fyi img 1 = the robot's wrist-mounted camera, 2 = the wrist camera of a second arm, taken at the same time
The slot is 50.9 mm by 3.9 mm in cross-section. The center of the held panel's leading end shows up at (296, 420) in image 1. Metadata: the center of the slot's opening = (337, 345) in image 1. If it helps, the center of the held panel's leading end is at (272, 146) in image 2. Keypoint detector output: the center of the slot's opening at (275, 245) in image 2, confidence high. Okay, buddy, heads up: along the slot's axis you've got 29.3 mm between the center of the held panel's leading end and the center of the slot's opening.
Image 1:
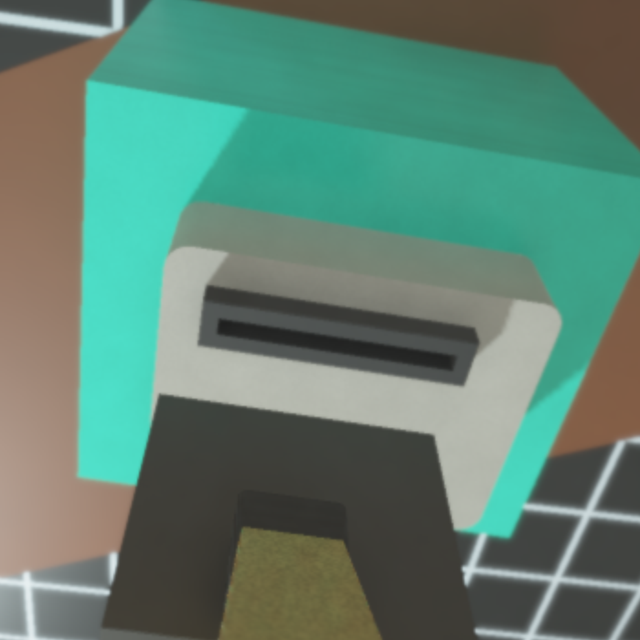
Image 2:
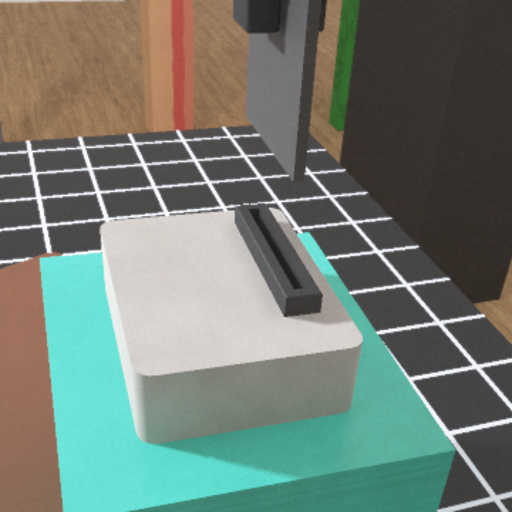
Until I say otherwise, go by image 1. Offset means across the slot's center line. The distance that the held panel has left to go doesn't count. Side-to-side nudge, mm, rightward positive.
8.3 mm

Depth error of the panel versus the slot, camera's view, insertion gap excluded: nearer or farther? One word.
nearer

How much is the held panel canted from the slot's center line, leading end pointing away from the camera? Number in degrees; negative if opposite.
0

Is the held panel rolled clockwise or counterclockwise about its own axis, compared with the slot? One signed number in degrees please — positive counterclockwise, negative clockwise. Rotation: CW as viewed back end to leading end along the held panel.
0

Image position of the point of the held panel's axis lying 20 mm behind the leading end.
(295, 491)

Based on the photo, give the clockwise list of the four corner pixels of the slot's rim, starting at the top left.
(218, 318), (458, 355), (453, 371), (216, 334)

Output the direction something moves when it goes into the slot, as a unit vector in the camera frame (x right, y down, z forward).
[0.03, -0.61, 0.79]

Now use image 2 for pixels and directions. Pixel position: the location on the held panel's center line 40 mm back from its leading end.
(281, 3)

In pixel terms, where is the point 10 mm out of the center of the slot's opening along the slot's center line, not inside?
(277, 217)

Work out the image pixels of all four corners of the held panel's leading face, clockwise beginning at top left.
(245, 116), (255, 115), (304, 181), (293, 182)

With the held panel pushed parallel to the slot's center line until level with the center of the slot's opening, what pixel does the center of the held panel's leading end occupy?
(266, 232)

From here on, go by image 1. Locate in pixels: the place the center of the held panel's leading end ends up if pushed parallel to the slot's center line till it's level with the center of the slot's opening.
(297, 339)
